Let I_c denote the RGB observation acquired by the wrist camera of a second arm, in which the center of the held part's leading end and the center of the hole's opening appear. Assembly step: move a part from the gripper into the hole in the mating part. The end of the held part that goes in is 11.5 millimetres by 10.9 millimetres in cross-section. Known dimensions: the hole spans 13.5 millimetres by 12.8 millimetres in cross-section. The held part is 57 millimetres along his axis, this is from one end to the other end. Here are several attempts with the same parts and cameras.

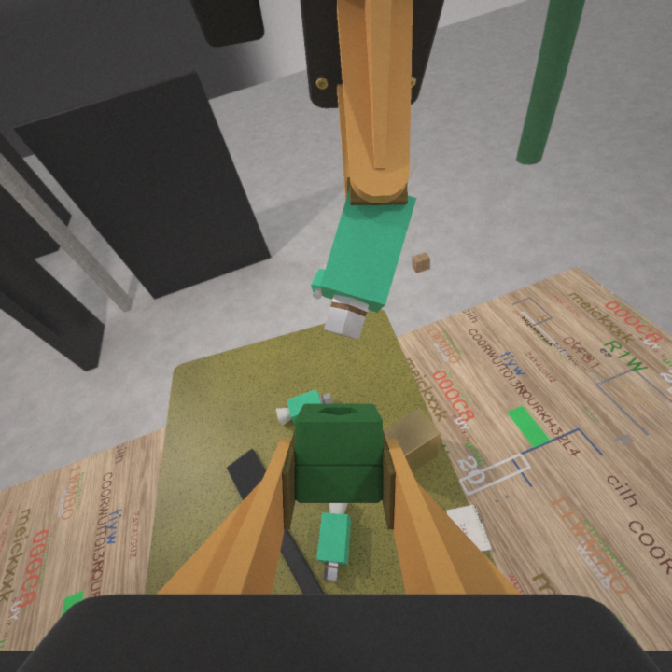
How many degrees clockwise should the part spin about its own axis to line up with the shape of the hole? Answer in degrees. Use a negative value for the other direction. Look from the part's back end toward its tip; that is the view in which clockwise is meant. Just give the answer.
0.0
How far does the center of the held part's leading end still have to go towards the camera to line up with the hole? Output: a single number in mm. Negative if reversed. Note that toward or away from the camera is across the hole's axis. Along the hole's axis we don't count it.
-1.6
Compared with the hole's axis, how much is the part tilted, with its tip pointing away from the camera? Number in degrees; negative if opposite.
-1.5
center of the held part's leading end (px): (341, 334)
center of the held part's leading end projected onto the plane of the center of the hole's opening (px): (341, 411)

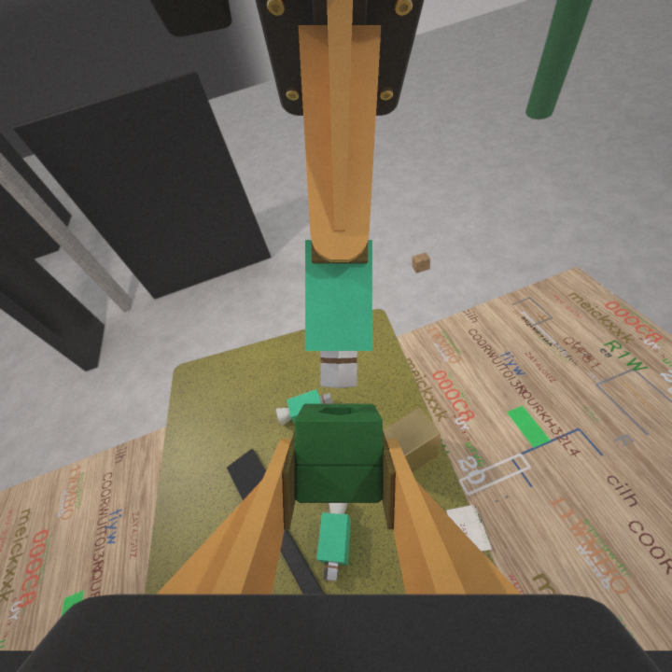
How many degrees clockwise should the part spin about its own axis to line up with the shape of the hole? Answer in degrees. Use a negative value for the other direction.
0.0
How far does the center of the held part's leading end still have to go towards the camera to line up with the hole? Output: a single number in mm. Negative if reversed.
0.0
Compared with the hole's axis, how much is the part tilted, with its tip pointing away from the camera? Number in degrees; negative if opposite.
0.0
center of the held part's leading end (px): (338, 385)
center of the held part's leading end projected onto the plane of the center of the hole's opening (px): (338, 410)

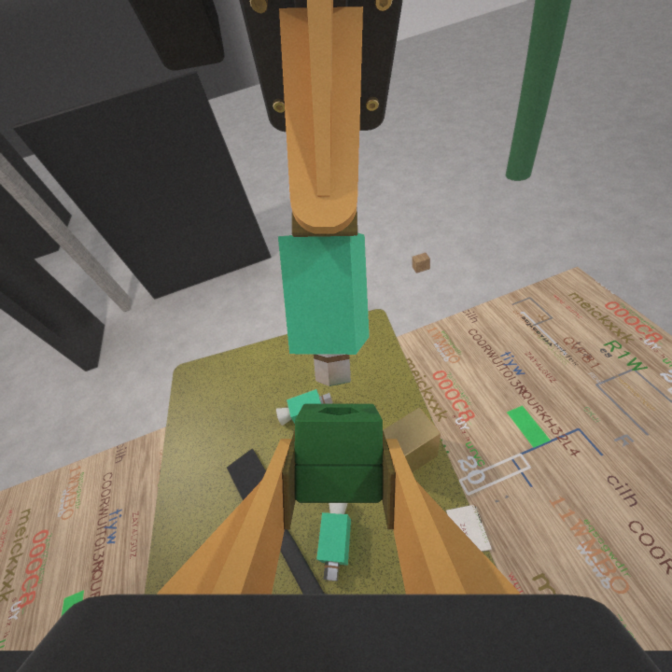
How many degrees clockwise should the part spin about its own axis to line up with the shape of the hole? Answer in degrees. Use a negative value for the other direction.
-15.1
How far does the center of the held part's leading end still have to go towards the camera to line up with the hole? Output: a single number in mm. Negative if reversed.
-1.8
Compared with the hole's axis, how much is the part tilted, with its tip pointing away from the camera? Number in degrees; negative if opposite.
13.1
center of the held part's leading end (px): (334, 379)
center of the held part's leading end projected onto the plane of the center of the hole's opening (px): (334, 411)

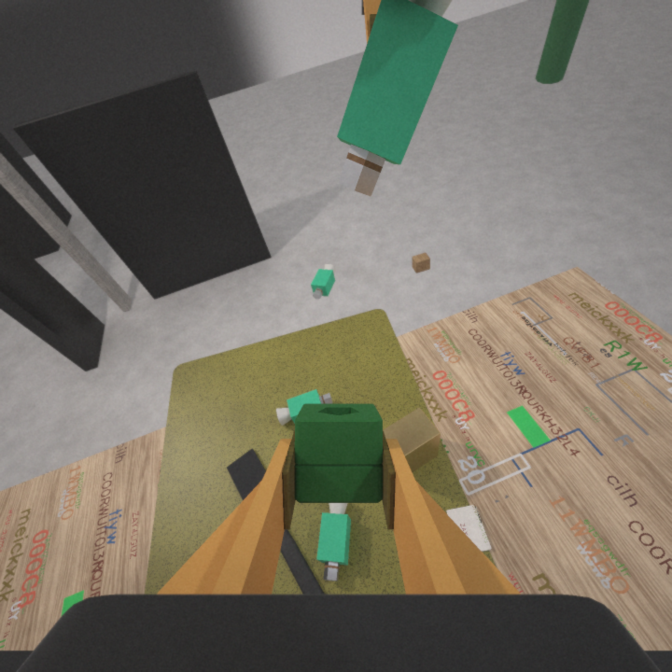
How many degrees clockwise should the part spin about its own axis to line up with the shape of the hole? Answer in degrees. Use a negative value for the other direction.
1.9
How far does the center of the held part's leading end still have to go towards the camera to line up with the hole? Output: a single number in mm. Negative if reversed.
0.9
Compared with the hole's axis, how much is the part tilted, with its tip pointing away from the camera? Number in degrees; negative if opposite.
28.3
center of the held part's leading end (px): (354, 189)
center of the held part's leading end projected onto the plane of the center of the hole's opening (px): (354, 410)

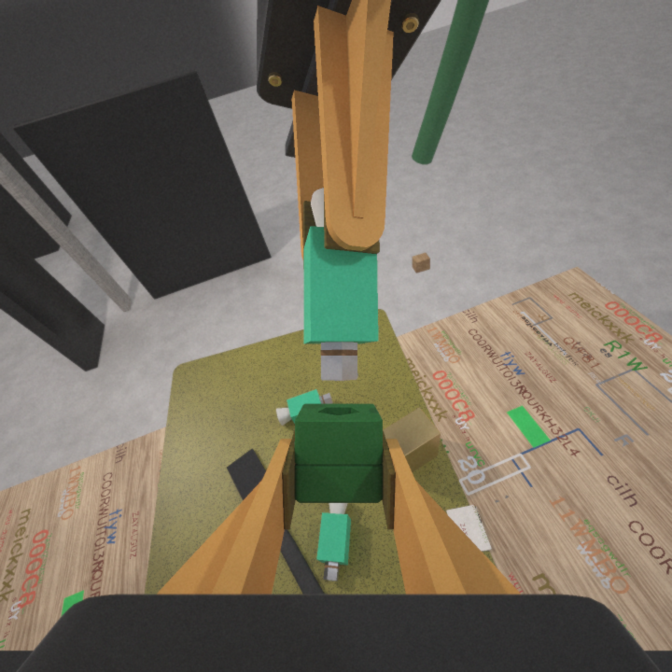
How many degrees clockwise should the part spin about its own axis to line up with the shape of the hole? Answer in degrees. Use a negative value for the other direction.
10.9
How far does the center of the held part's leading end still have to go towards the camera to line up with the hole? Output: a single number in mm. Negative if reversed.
-3.7
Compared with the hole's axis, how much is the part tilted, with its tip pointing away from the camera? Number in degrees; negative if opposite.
-2.9
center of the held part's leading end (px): (338, 379)
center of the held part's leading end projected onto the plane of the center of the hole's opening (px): (338, 413)

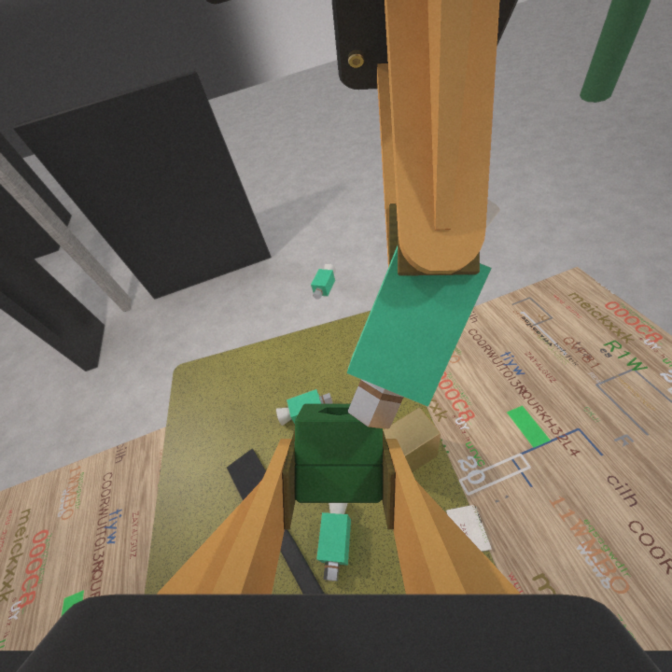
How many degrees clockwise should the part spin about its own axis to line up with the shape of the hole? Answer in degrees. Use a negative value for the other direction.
-4.1
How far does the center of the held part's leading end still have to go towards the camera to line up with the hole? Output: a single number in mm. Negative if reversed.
-21.2
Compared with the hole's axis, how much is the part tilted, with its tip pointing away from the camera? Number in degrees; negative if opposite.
8.9
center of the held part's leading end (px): (368, 418)
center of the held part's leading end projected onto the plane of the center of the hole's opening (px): (368, 427)

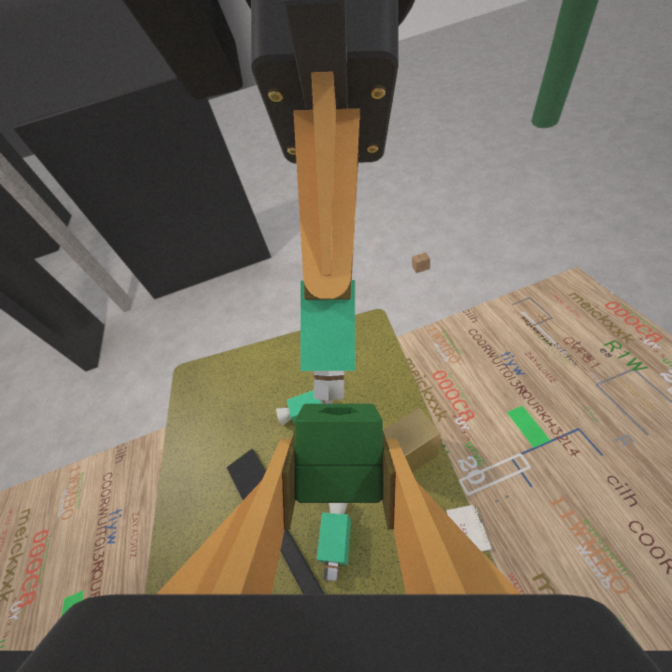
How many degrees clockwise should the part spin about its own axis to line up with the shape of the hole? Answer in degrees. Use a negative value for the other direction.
-1.6
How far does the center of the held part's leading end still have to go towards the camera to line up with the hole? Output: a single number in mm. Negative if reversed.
23.0
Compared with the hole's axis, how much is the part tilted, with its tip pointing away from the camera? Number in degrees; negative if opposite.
0.0
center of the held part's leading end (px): (329, 398)
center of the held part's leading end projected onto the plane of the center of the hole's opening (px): (329, 398)

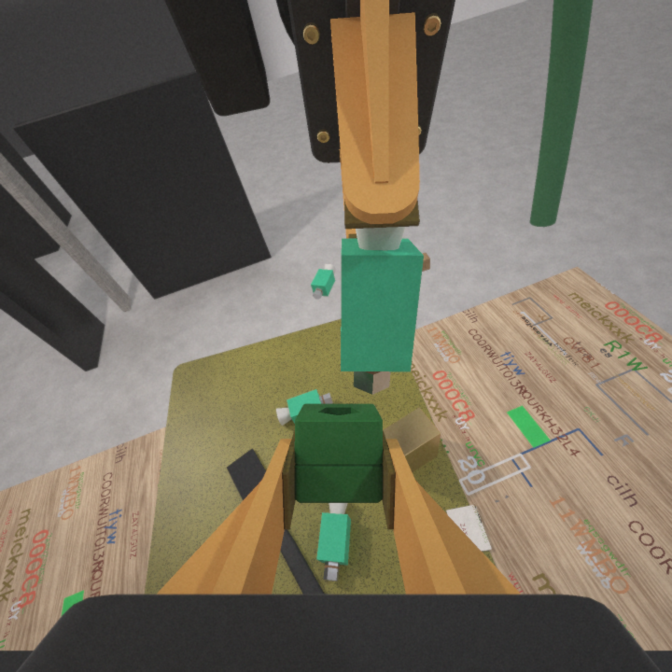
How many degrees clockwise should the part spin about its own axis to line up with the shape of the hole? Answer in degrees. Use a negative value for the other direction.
-0.4
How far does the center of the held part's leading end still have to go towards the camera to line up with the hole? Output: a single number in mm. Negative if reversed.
0.9
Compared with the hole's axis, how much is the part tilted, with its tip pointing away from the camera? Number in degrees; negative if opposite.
27.1
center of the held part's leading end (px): (370, 384)
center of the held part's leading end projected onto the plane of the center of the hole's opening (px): (370, 410)
